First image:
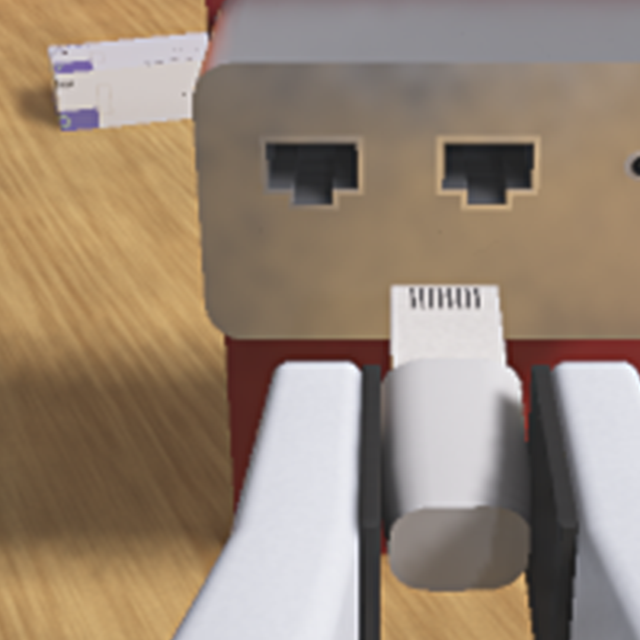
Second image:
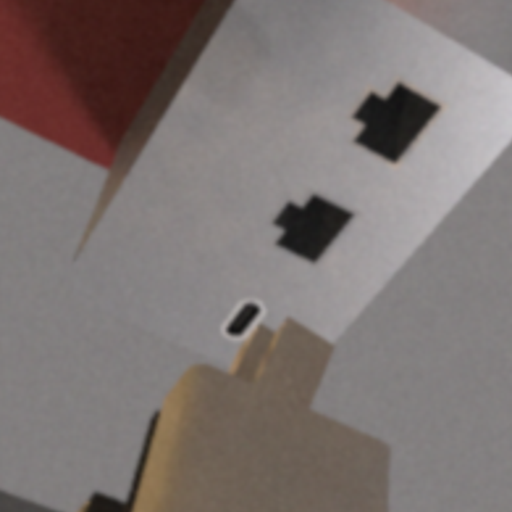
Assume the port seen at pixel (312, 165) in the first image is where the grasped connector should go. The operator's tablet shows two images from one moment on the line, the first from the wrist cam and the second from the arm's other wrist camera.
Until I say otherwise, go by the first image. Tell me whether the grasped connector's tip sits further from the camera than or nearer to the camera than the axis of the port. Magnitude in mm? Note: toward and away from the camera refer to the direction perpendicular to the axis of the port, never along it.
further, 2.6 mm
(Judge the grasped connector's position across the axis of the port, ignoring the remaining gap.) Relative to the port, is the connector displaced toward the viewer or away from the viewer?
Away from the viewer
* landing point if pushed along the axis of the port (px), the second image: [320, 189]
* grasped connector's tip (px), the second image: [289, 356]
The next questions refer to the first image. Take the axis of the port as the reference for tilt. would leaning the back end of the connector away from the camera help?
no
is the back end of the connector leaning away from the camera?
yes
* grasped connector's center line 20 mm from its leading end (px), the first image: [451, 436]
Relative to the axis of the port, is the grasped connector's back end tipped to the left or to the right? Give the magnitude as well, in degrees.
right, 1°
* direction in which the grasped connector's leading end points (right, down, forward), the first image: [-0.01, -0.60, 0.80]
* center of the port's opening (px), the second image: [396, 124]
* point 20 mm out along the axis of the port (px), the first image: [304, 235]
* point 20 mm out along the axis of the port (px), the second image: [385, 220]
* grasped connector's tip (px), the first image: [443, 308]
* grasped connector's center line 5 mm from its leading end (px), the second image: [277, 384]
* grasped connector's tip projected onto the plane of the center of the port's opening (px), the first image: [434, 185]
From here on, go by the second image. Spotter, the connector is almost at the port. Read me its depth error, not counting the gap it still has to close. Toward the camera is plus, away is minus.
-13.4 mm
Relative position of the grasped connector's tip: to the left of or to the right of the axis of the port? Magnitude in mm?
left, 9.0 mm
